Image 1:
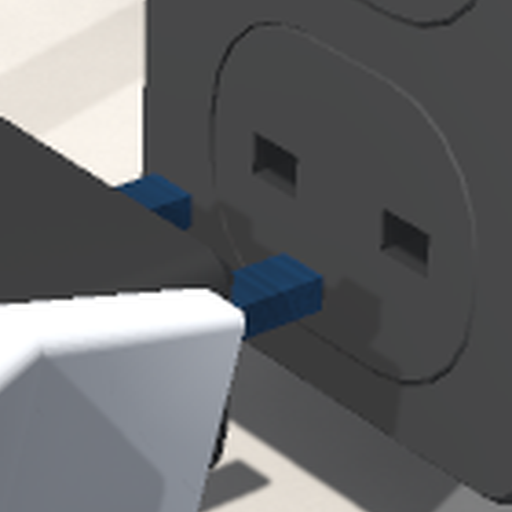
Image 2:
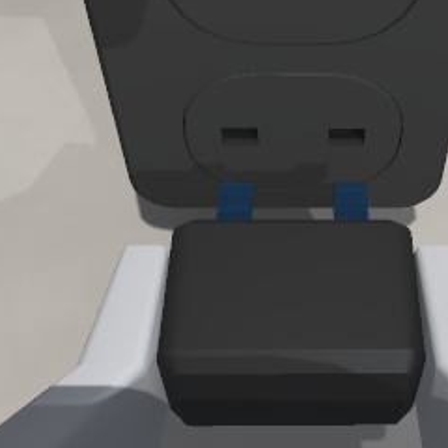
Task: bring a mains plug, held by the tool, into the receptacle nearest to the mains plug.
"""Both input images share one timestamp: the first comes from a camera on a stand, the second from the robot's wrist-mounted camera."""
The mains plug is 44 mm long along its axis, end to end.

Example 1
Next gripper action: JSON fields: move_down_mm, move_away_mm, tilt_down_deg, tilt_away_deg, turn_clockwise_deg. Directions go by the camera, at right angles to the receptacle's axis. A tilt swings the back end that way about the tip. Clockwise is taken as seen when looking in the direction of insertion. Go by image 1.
{"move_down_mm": 0.0, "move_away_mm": 0.0, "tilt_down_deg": 0, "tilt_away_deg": 0, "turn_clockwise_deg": 0}
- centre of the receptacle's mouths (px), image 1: (338, 203)
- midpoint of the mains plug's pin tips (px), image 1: (240, 238)
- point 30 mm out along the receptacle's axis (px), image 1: (109, 285)
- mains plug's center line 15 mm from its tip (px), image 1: (123, 280)
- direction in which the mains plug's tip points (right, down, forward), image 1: [0.68, -0.23, 0.69]
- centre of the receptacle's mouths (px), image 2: (293, 137)
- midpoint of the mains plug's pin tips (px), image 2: (293, 187)
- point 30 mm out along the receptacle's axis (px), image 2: (292, 258)
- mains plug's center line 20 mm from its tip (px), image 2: (292, 274)
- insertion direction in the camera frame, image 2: [-0.02, -0.76, 0.65]
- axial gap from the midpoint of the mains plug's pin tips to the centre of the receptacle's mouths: 13 mm
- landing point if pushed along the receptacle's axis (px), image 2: (293, 137)
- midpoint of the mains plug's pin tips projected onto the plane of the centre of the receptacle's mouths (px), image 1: (339, 203)
